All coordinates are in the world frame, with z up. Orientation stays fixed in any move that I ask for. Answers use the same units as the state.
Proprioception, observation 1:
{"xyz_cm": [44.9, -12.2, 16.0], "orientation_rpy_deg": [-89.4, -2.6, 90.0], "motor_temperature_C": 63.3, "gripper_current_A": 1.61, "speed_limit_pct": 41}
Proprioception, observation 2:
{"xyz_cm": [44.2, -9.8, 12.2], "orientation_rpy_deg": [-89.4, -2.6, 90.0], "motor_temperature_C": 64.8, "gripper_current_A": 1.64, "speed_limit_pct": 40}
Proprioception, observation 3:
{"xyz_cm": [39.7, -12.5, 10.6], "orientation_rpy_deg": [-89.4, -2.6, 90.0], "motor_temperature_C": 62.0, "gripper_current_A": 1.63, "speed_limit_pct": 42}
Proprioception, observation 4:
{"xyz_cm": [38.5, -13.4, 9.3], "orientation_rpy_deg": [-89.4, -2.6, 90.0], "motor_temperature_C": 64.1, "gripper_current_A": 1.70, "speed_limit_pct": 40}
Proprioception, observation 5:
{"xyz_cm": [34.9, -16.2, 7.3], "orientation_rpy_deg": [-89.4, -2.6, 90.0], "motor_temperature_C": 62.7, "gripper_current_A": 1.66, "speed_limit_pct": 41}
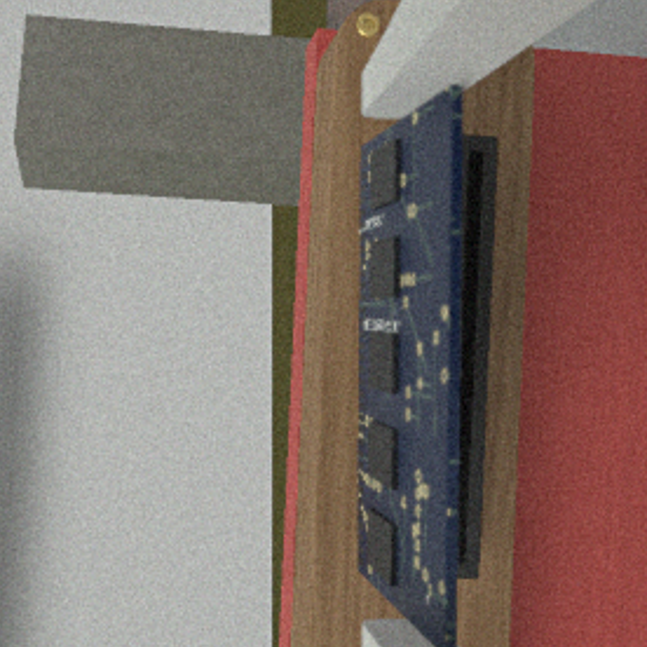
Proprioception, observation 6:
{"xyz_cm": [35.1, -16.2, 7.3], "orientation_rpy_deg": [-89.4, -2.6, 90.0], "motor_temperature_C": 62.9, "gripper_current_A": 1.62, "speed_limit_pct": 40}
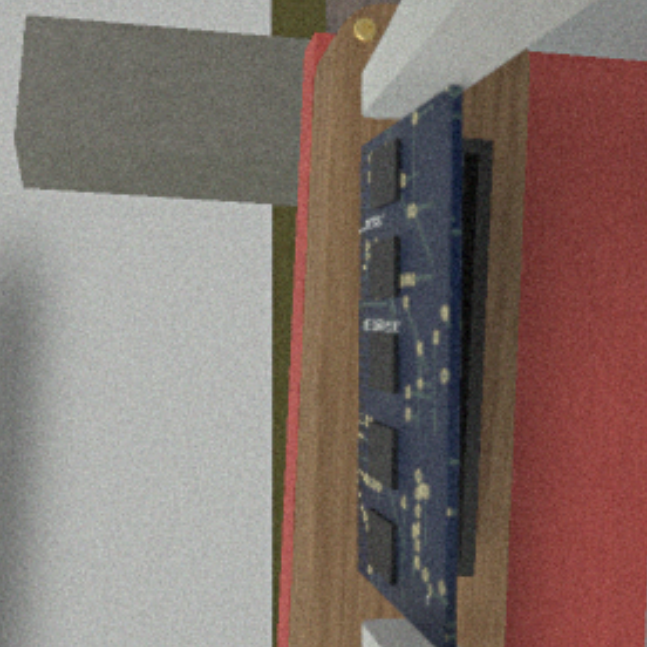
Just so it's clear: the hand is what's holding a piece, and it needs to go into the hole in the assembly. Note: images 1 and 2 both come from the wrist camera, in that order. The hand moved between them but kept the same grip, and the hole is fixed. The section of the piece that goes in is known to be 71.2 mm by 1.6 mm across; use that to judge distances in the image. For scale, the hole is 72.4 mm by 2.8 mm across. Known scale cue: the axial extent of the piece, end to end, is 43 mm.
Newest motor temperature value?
62.9 C
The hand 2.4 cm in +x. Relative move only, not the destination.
[2.4, 0.0, 0.0]
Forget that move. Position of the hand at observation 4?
[38.5, -13.4, 9.3]
